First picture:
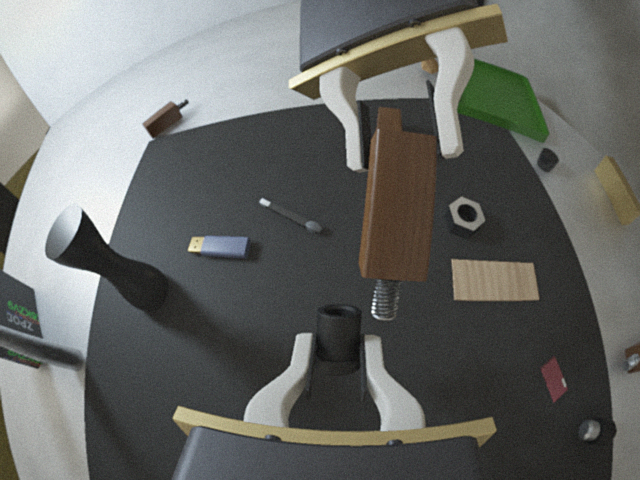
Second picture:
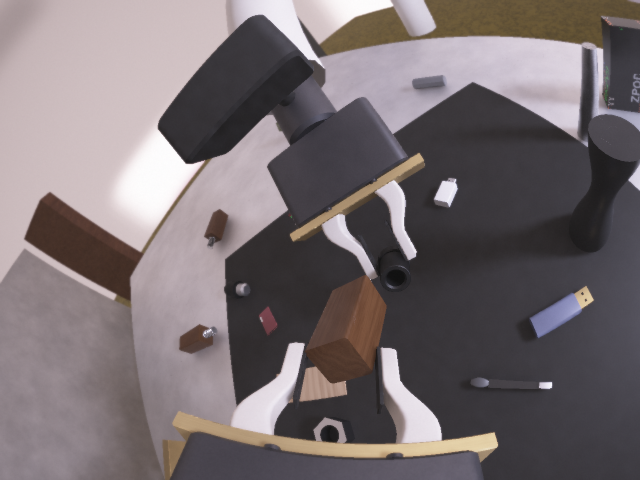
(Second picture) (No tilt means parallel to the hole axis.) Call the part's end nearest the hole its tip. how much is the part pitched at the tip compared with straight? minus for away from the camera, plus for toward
-3°

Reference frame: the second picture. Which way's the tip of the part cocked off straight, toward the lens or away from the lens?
Away

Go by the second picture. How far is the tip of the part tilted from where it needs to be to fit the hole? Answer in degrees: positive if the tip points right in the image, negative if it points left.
+6°

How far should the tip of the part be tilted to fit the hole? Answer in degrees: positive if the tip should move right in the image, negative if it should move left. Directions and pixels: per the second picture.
-6°

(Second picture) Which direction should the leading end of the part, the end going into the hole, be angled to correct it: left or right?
left

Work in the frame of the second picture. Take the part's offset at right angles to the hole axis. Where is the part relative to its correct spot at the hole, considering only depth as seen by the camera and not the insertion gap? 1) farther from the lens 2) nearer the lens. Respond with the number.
1

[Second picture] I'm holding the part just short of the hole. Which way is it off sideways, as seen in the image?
Left.

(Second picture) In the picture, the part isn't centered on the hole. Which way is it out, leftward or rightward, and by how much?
Leftward, 19.0 mm

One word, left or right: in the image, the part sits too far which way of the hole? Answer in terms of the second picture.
left
